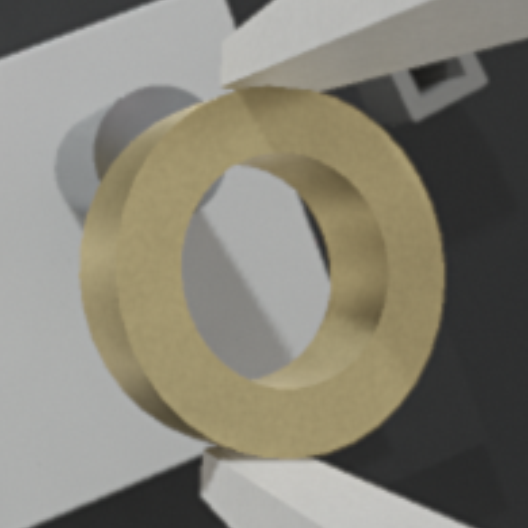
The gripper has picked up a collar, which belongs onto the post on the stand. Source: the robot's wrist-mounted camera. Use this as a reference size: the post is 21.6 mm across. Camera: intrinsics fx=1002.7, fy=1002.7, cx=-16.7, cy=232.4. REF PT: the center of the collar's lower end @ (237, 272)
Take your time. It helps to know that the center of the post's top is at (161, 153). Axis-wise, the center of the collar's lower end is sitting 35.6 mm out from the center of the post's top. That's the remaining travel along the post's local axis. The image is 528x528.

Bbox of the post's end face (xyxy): [93, 85, 227, 222]
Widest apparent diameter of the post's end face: 137 px
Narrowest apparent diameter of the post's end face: 133 px
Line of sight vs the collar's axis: 30°
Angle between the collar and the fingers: 8°
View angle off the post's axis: 17°
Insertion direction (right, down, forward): [-0.10, 0.00, 0.99]
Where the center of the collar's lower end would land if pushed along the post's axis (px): (156, 263)
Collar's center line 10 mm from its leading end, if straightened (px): (269, 275)
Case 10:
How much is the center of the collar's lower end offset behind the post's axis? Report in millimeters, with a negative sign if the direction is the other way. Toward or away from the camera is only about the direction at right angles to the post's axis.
-2.2
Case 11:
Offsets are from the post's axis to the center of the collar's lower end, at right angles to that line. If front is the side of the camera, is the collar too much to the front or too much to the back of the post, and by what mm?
Too much to the front, 2.2 mm.
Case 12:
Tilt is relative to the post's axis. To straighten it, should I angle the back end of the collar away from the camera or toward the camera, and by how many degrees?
Toward the camera, 11 degrees
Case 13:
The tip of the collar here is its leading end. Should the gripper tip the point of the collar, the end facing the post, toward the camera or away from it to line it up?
Away from it
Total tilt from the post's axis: 11°
